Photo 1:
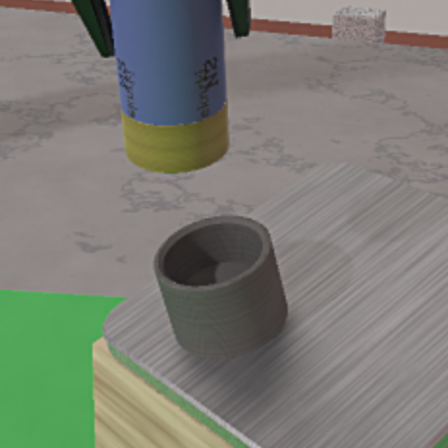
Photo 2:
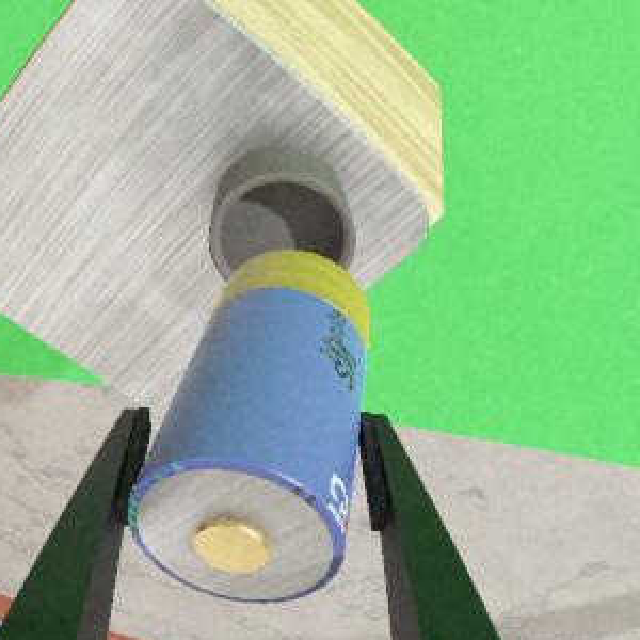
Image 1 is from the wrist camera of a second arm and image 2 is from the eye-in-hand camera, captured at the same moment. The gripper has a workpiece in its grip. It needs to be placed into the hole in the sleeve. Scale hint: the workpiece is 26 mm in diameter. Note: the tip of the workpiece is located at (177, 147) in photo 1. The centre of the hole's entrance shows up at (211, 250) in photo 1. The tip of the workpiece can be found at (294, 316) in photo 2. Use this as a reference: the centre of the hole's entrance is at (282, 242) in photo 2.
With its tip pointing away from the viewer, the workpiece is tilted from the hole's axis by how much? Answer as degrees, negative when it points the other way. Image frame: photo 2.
0
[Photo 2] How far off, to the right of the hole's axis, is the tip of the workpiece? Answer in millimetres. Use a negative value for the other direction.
1.3
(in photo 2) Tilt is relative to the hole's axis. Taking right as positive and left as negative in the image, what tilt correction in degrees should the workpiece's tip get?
-10°
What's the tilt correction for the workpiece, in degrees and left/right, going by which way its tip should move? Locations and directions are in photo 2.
10° left
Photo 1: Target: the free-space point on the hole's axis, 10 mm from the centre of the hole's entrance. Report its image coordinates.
(202, 219)
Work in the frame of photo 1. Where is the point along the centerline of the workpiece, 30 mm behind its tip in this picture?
(168, 36)
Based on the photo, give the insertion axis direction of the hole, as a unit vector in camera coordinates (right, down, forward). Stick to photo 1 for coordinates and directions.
[0.23, 0.88, 0.42]
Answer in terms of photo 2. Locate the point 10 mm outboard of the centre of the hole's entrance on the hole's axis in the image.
(283, 261)
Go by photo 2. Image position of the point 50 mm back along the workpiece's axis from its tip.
(232, 541)
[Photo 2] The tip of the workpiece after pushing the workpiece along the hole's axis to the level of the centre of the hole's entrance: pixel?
(288, 242)
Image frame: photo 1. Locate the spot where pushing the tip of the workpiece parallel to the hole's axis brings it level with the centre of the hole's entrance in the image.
(206, 250)
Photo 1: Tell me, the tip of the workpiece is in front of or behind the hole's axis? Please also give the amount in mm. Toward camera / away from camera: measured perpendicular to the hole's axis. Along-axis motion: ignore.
Behind, 0.4 mm
